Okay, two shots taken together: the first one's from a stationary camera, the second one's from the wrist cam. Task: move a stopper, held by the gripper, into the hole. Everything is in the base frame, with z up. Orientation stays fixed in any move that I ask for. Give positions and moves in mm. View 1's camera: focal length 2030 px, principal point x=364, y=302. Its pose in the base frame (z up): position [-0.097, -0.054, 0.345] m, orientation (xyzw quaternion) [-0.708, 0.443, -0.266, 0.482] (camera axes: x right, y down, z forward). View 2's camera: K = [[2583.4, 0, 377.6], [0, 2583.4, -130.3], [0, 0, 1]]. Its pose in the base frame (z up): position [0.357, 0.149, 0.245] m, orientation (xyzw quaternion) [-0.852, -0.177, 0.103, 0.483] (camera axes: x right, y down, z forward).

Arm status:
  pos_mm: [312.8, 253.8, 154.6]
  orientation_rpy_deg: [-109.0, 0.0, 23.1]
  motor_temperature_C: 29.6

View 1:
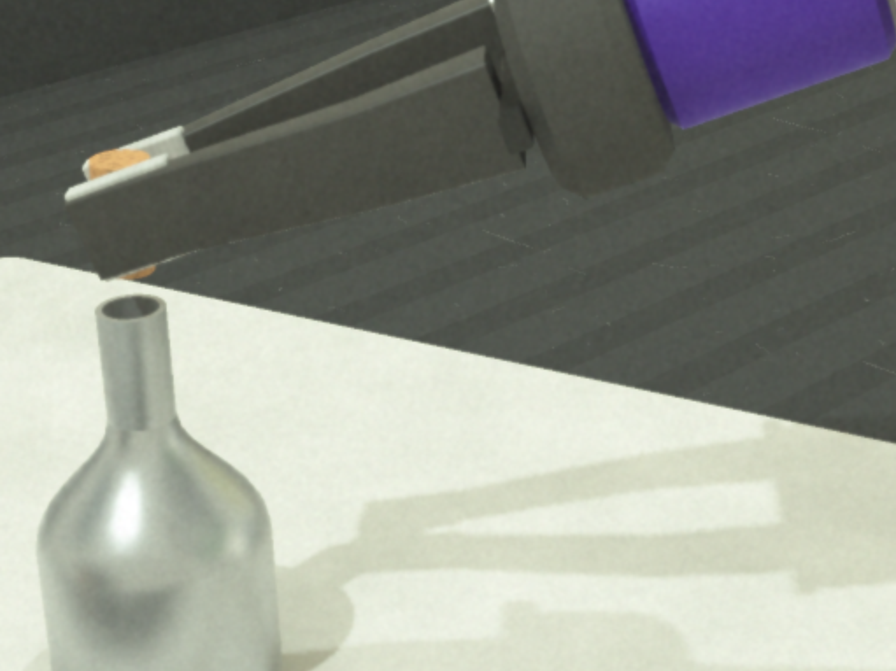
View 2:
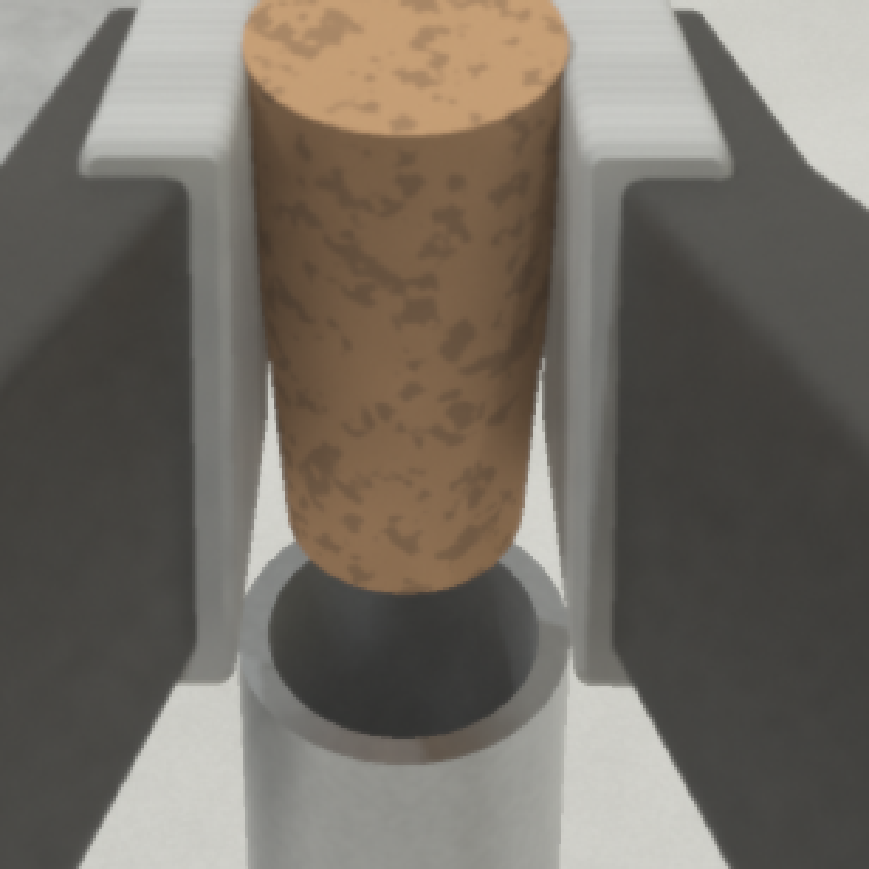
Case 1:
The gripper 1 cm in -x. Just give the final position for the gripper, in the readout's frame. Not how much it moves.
[302.8, 253.8, 154.6]
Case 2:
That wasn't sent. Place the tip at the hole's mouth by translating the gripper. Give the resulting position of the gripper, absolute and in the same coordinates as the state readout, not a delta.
[312.3, 254.7, 143.6]
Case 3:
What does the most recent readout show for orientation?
[-109.0, 0.0, 23.1]
